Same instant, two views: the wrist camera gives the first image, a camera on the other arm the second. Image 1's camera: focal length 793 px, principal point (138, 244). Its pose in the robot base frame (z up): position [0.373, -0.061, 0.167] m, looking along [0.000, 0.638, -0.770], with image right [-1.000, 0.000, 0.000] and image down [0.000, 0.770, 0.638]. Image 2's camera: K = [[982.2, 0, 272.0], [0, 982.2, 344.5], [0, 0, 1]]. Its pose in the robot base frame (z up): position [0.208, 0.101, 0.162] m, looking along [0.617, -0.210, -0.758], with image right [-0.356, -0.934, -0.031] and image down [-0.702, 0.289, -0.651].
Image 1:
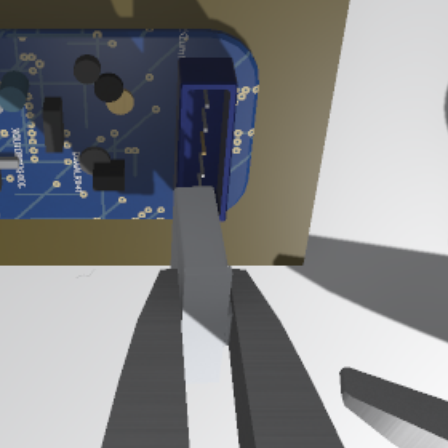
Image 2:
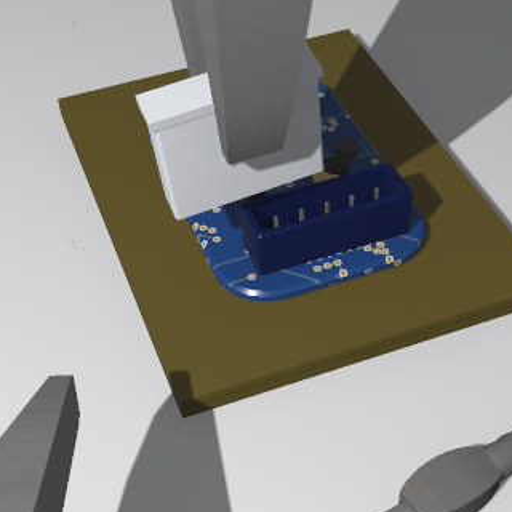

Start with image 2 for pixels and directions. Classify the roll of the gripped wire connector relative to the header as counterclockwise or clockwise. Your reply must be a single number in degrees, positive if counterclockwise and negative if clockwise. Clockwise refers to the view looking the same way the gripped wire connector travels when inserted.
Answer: 0

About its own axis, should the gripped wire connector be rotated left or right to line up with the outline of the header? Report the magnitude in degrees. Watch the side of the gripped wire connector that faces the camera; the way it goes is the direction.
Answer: 0°

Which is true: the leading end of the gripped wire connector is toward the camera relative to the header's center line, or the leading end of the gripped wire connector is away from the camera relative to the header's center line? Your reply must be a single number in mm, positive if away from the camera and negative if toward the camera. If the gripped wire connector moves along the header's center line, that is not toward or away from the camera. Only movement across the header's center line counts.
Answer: -3

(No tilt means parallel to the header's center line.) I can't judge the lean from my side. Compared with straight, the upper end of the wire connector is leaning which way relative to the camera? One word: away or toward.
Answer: toward
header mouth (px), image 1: (204, 157)
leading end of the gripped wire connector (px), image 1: (190, 241)
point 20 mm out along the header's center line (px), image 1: (211, 212)
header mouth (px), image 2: (326, 197)
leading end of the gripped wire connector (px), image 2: (244, 183)
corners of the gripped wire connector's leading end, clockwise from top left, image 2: (164, 195), (309, 146), (325, 171), (177, 221)
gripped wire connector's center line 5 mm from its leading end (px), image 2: (242, 165)
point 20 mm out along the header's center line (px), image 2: (328, 122)
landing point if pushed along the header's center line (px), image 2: (246, 210)
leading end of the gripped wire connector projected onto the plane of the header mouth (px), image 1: (188, 220)

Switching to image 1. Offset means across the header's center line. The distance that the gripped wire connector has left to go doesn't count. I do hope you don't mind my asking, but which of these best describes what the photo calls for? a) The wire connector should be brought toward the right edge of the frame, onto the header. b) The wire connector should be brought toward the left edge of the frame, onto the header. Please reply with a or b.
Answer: a

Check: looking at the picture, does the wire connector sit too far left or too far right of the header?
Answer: Too far left
